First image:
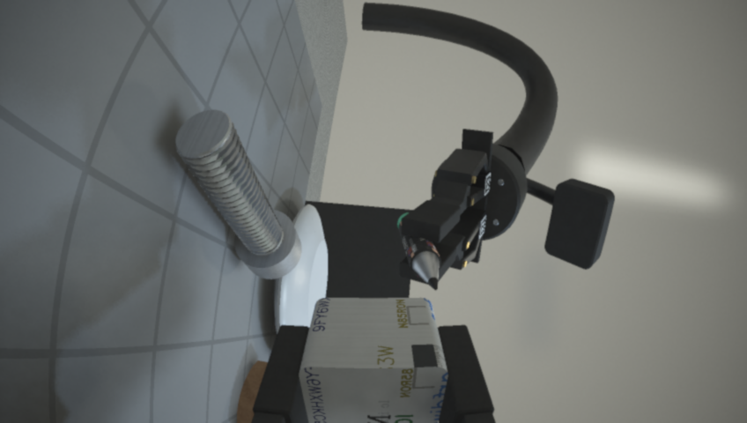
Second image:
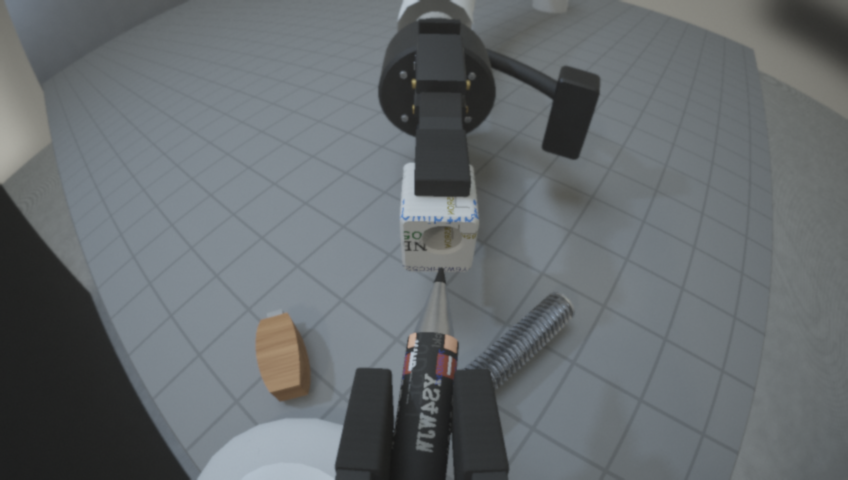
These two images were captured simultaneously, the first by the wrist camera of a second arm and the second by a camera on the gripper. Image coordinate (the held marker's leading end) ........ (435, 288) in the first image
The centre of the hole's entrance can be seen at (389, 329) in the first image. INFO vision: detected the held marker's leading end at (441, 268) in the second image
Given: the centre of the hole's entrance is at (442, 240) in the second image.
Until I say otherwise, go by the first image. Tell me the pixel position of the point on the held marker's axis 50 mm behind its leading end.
(419, 247)
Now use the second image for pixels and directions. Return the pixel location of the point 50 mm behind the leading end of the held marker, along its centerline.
(424, 415)
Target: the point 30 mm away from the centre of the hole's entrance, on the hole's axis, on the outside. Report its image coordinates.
(443, 302)
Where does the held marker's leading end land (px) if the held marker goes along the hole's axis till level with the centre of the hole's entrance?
(440, 207)
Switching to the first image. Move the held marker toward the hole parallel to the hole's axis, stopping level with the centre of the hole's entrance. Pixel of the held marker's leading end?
(447, 330)
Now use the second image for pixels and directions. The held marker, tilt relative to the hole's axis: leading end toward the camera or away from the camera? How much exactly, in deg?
toward, 1°
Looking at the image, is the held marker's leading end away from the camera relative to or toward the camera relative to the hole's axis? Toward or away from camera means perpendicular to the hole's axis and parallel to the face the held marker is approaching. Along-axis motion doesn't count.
toward
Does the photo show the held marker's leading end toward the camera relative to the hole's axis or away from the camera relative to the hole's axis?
toward
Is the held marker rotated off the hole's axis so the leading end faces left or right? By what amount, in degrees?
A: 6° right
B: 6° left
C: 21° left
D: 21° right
A
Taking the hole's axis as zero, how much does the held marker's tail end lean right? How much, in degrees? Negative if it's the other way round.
-6
